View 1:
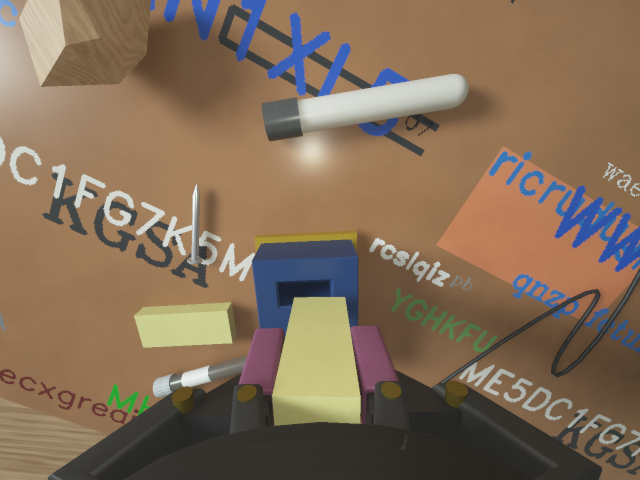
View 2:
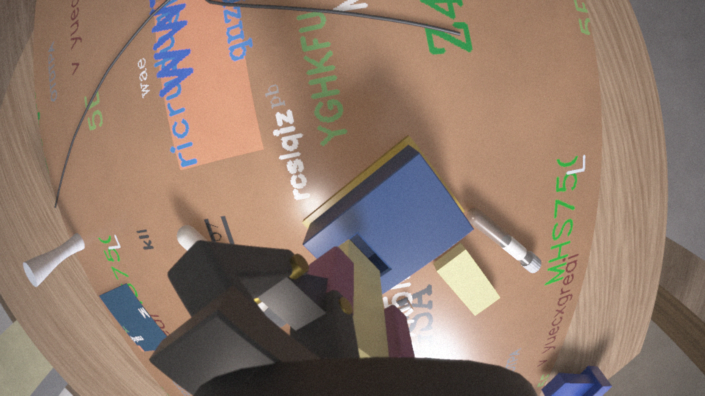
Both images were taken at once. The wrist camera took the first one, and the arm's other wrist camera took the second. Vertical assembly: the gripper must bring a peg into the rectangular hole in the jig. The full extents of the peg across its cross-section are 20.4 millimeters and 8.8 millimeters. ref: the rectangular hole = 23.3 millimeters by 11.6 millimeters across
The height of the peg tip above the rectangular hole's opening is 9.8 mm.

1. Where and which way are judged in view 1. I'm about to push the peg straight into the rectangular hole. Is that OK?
No. Tilt the peg's back end 2° right and 2° to the far side, pivoting on its tip. Shift the peg 0.0061 m left. Then guide it straight in.
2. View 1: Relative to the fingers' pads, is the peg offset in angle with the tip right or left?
Right
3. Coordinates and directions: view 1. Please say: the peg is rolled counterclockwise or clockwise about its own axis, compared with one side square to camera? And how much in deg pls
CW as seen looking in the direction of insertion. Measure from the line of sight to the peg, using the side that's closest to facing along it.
Counterclockwise, 3°
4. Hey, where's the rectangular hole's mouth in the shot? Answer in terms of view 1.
[305, 294]
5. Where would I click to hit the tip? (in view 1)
[319, 307]
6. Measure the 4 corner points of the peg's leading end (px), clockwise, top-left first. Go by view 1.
[294, 297], [345, 297], [345, 316], [295, 316]
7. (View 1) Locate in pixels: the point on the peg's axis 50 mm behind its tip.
[316, 411]
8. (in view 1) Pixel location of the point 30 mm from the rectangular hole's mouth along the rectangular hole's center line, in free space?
[303, 337]
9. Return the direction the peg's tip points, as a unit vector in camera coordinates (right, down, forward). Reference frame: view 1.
[0.05, -0.26, 0.96]
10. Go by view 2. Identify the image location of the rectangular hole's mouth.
[363, 259]
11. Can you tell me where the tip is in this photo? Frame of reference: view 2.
[356, 261]
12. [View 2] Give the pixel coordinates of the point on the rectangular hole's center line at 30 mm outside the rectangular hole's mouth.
[366, 301]
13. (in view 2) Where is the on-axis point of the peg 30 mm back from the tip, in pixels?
[356, 311]
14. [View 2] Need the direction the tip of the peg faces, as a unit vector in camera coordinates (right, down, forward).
[0.01, -0.36, 0.93]
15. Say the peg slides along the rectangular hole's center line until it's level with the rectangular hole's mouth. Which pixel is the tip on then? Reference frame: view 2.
[356, 249]
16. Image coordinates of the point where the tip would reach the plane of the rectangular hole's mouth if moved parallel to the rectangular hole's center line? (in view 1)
[319, 295]
